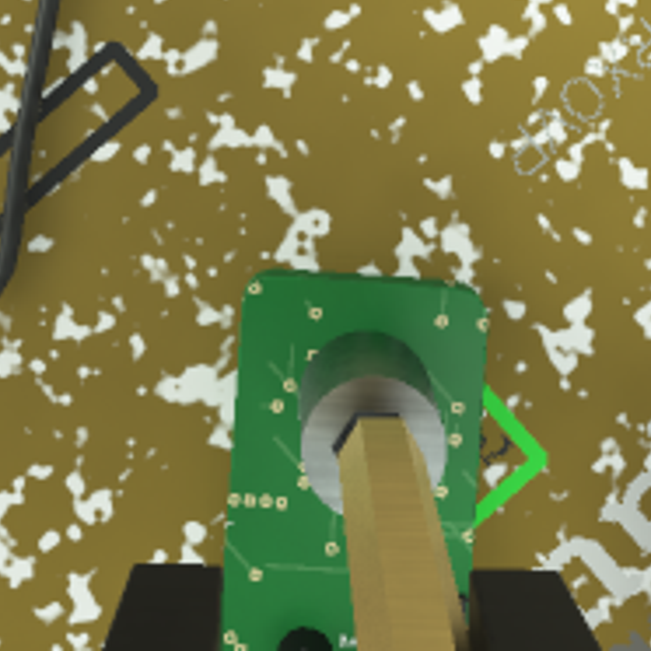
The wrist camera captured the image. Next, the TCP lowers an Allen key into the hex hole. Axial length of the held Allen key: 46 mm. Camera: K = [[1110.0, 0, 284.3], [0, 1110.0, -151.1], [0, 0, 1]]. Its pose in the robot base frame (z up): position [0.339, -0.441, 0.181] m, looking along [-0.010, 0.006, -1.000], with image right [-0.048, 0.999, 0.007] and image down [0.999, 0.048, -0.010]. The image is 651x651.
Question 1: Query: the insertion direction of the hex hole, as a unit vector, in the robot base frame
[0.00, 0.00, -1.00]
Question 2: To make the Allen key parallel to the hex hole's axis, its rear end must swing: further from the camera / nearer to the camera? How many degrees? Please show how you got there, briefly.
Leading end at [380, 453]
20 mm back along its center line: [402, 582]
If it were straight, that would be at [402, 582]
The difference has a component of 0.0 px nearer to the camera
At about 12.11 px/mm, that's 0.0 / 12.11 = 0.0 mm
Its rear end leans asin(0.0 / 20) = 0° that way
=> 0 degrees
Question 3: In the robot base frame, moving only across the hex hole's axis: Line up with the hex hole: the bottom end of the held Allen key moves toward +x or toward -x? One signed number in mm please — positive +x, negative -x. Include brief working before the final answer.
Move to the right ≈ -0.6 mm, along [-0.21, 0.98, 0.00]
Move further from the camera ≈ 2.0 mm, along [0.98, 0.21, 0.00]
x: -0.6 × -0.21 + 2.0 × 0.98 = 2.1 mm
=> +2.1
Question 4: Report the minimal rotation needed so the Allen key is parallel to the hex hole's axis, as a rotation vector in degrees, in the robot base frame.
[0, 0, 0]
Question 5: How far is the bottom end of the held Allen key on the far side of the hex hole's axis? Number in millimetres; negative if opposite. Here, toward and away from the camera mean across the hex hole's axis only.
-2.0
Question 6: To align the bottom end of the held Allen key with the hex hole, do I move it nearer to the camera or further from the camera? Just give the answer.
Further
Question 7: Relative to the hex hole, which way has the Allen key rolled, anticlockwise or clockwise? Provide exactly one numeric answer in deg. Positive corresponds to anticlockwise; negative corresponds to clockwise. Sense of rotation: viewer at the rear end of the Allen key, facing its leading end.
+3
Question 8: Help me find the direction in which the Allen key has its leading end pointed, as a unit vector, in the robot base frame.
[0.00, 0.00, -1.00]
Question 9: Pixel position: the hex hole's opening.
[374, 449]
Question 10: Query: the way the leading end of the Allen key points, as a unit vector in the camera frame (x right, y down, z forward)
[-0.01, 0.01, 1.00]
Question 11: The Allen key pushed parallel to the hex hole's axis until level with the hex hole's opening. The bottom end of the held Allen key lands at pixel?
[376, 429]
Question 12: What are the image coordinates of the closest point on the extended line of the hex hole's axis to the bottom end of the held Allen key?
[378, 473]
